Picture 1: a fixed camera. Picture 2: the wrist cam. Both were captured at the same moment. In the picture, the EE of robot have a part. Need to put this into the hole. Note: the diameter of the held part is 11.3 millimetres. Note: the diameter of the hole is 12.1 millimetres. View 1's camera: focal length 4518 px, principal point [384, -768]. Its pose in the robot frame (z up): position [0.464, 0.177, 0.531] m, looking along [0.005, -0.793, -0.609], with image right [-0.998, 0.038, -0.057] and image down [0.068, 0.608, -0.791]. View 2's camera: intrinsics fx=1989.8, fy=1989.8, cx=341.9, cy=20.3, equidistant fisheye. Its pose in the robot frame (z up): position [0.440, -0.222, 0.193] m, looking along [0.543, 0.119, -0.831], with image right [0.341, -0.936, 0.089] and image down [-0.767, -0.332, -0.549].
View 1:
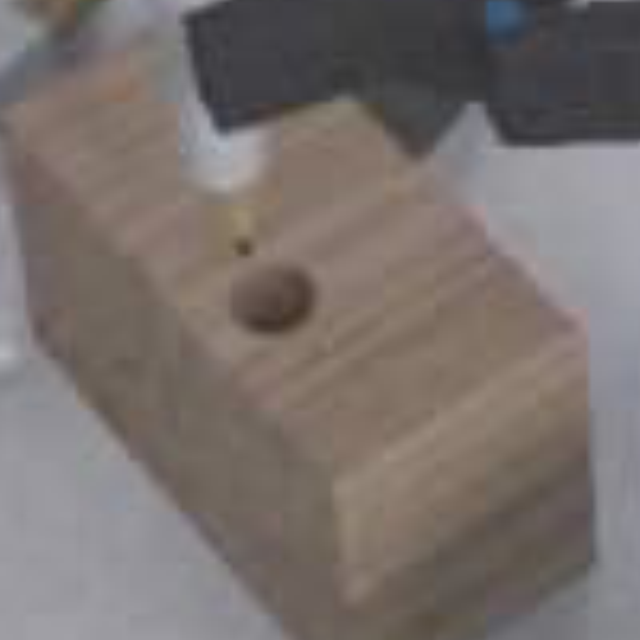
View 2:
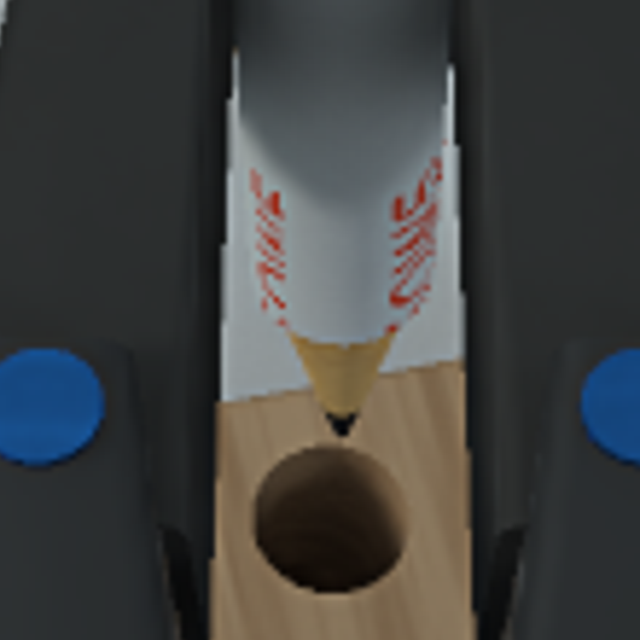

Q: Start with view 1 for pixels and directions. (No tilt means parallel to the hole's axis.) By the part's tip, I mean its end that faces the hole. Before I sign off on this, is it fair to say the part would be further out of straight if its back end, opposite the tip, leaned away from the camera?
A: No

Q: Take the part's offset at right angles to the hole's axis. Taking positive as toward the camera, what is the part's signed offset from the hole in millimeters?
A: +0.9 mm

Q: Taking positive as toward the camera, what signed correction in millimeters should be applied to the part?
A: -0.9 mm

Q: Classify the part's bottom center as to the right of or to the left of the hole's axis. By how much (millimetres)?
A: left, 2.8 mm

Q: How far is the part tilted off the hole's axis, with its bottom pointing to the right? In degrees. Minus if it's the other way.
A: 3

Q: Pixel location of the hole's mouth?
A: [272, 299]

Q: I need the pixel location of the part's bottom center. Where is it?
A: [246, 255]

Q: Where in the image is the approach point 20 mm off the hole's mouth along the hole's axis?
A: [261, 200]

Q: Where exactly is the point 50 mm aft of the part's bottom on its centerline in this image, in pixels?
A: [199, 30]

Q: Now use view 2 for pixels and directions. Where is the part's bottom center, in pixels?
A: [342, 430]

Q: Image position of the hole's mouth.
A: [331, 518]

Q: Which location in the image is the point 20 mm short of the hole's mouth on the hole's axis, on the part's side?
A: [356, 421]

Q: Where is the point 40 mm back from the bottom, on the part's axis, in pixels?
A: [342, 106]

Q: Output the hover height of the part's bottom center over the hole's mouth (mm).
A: 10.7 mm

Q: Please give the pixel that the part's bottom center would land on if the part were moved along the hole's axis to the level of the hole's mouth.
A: [329, 482]

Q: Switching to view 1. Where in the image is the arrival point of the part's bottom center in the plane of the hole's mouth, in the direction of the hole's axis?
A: [252, 307]
